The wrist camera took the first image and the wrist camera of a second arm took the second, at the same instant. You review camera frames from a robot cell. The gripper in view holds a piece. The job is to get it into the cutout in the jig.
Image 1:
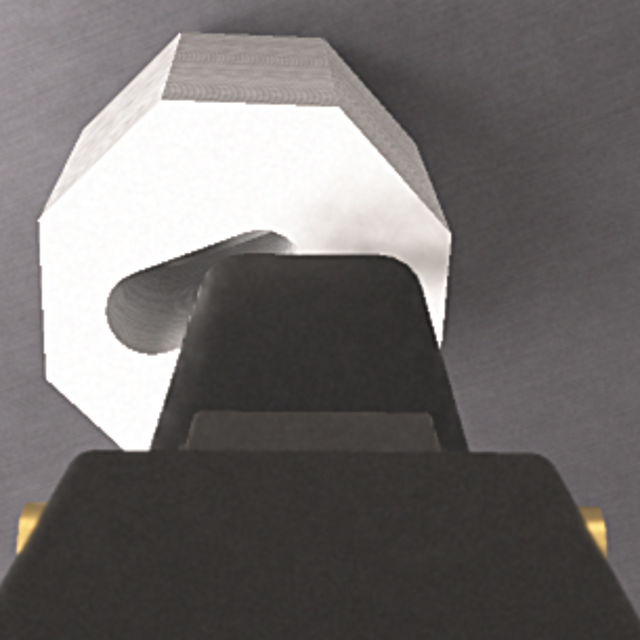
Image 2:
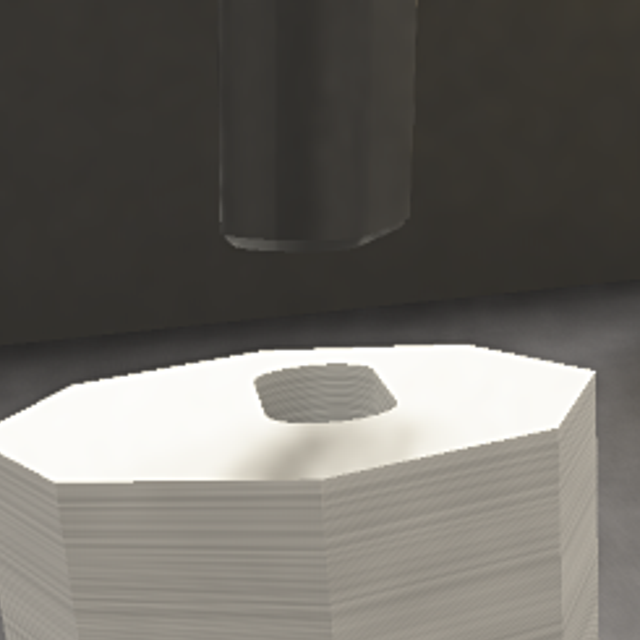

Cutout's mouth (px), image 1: (205, 293)
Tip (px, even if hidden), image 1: (311, 300)
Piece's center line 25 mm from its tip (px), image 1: (310, 341)
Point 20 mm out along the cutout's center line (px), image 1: (200, 333)
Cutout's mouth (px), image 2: (321, 391)
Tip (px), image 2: (320, 234)
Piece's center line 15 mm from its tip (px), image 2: (322, 90)
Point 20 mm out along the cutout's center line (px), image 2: (308, 229)
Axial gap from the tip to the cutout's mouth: 21.3 mm
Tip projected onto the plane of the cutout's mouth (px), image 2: (335, 423)
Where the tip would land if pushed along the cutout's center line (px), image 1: (307, 259)
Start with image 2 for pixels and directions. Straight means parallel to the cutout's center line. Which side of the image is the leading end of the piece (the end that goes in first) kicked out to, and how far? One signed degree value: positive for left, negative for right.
5°
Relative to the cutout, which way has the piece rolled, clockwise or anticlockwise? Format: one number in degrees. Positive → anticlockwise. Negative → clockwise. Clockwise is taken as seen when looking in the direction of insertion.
-20
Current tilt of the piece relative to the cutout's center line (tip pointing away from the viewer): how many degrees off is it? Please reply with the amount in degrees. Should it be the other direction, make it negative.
-1
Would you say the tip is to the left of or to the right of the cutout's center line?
Right
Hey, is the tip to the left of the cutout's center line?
No
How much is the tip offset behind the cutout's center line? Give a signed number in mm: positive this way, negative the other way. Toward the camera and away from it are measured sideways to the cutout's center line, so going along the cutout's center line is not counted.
-19.5
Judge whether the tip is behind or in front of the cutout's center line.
In front
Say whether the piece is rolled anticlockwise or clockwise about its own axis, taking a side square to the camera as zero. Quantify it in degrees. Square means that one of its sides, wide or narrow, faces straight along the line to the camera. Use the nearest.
14 degrees clockwise
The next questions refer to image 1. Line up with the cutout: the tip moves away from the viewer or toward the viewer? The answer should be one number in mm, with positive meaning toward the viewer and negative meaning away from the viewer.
-6.8
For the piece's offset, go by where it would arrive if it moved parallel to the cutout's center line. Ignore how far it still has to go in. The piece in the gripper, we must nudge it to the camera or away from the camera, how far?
Away from the camera, 6.8 mm.
